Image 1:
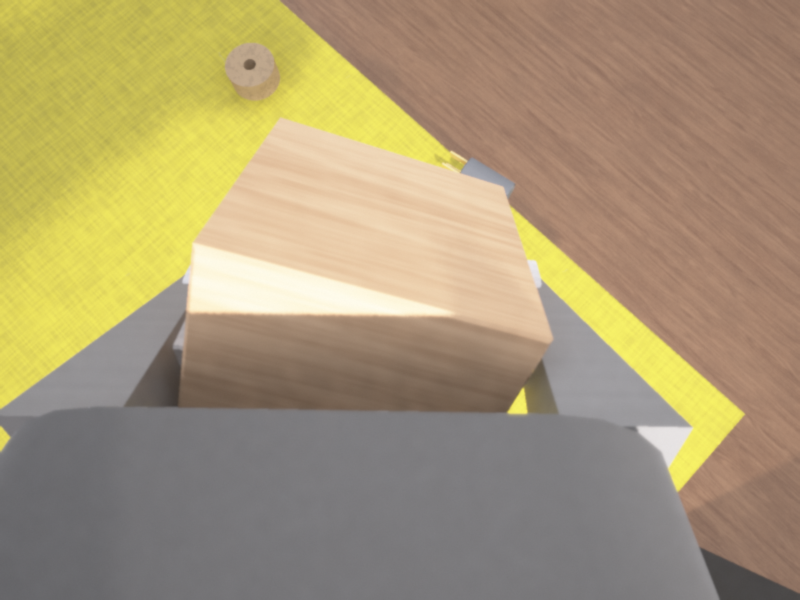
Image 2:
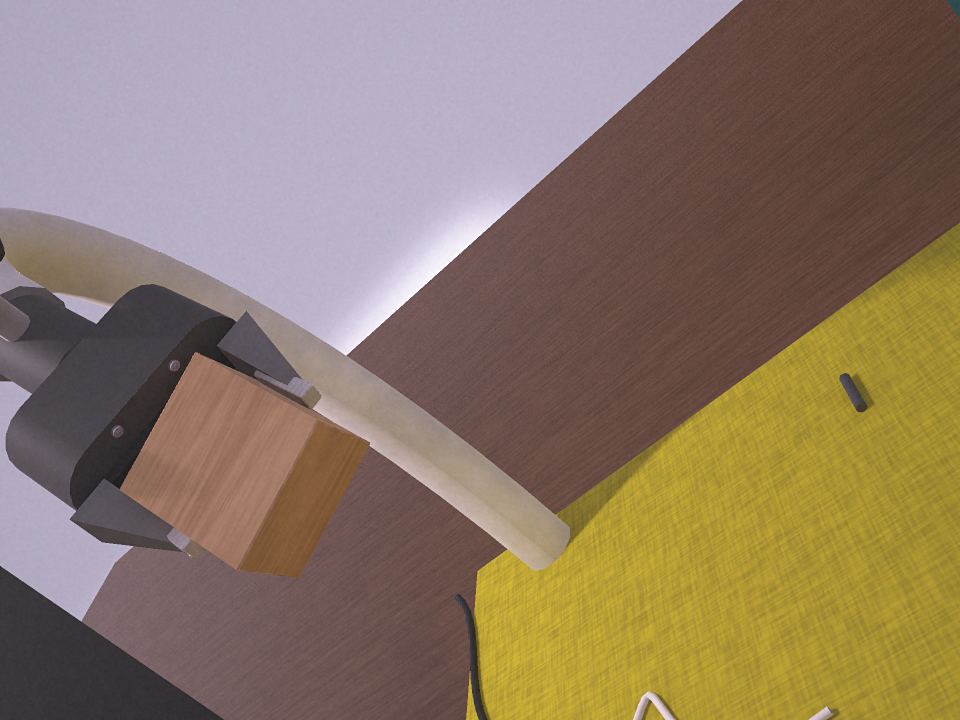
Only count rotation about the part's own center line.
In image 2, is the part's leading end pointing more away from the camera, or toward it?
toward

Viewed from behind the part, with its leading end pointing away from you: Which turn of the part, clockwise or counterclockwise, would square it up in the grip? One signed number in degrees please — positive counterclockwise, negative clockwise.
+17.3
